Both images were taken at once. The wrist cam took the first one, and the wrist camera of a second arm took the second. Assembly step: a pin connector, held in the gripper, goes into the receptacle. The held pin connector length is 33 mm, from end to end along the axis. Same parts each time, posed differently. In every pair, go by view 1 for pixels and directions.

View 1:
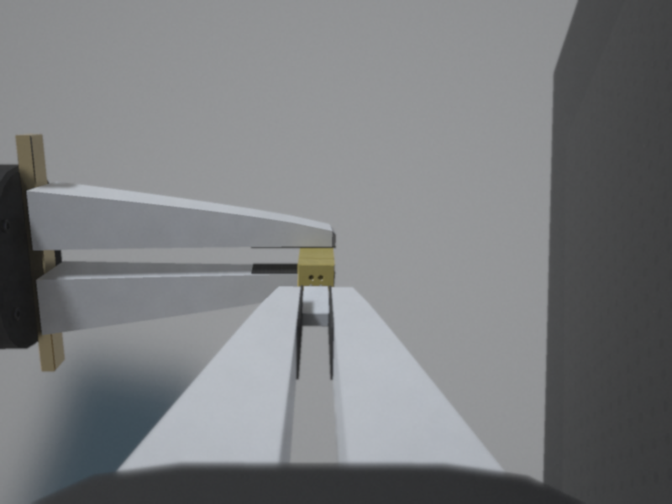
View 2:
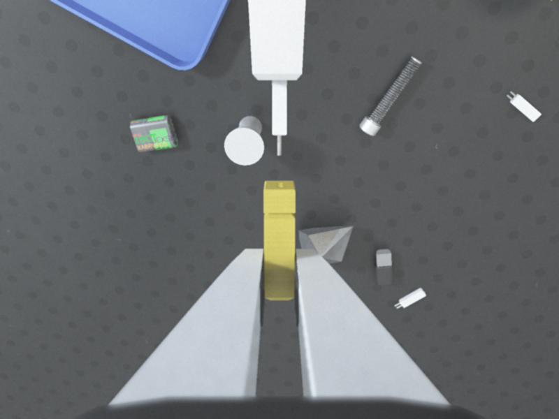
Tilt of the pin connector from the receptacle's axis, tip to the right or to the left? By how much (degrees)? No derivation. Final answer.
0°
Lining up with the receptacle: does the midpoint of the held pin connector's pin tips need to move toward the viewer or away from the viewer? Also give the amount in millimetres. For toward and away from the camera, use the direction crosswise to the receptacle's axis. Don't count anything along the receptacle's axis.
0.0 mm
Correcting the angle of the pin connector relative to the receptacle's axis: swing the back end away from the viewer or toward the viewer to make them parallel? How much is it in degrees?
0°
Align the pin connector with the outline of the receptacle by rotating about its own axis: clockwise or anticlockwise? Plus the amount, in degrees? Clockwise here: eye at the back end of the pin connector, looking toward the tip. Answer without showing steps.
0°
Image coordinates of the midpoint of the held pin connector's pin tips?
[316, 286]
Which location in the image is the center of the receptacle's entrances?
[316, 277]
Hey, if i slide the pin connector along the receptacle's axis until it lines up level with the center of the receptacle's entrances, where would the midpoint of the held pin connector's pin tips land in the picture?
[316, 277]
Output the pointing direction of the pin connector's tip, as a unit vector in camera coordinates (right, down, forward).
[-0.03, -0.24, 0.97]

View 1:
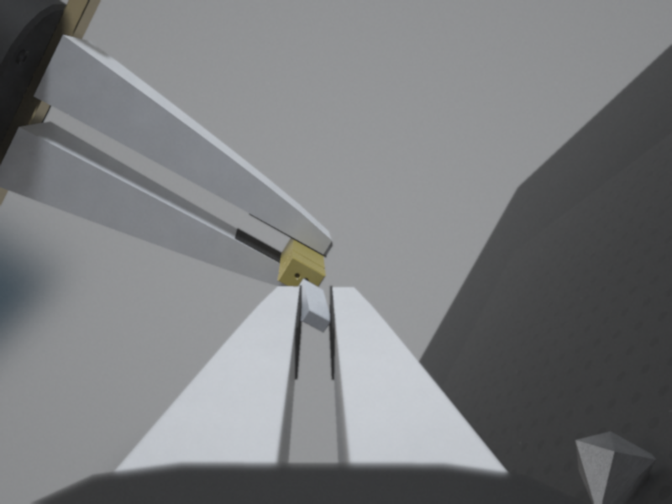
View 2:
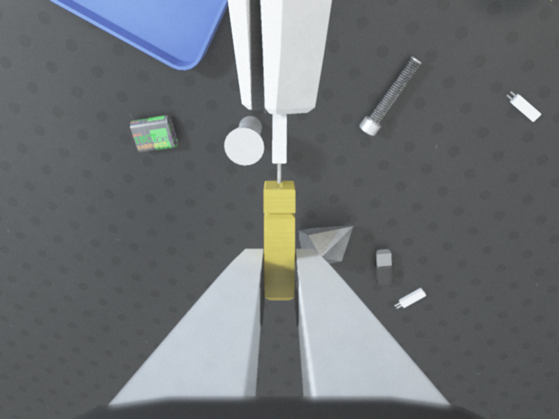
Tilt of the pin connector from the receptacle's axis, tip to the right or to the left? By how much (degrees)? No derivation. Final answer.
left, 4°
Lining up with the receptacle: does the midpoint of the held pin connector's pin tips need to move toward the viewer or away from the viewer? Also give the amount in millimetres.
toward, 1.4 mm
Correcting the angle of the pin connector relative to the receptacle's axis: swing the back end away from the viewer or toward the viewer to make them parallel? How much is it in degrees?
toward, 3°
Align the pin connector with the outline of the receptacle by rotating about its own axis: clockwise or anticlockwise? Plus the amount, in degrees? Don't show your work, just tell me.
anticlockwise, 1°
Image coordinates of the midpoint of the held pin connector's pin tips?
[308, 282]
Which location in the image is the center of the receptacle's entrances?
[301, 278]
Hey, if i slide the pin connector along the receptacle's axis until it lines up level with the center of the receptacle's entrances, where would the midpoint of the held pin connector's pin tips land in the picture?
[308, 282]
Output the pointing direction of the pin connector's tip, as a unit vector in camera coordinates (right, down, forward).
[-0.12, -0.30, 0.95]

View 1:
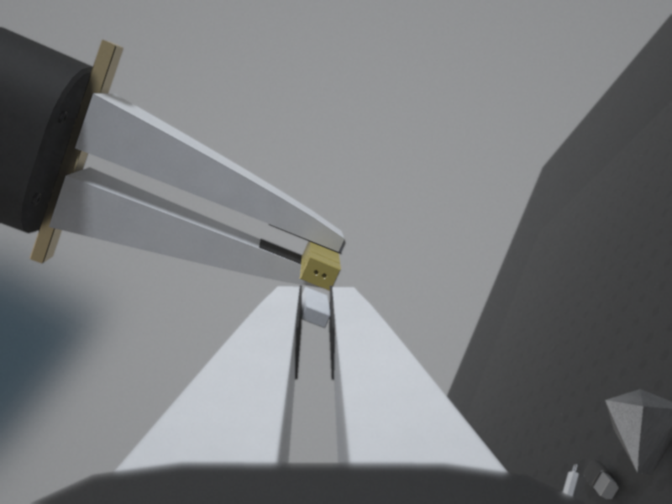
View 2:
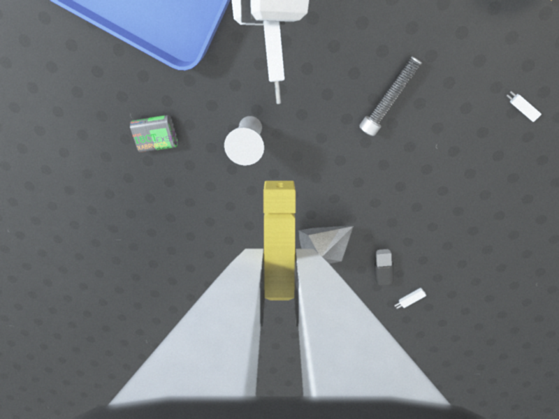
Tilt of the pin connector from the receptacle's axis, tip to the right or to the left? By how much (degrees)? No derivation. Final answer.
left, 2°
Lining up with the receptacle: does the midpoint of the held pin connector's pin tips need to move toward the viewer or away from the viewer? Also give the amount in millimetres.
away, 1.4 mm
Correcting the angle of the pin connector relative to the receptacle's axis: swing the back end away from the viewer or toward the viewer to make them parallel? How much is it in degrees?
away, 5°
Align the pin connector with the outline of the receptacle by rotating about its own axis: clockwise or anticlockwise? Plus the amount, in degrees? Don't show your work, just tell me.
clockwise, 1°
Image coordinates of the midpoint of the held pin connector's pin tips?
[313, 292]
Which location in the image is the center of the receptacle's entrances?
[320, 274]
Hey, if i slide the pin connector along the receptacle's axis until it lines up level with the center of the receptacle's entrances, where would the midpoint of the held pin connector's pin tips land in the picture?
[313, 270]
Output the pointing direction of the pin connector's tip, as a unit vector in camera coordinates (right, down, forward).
[-0.06, -0.15, 0.99]
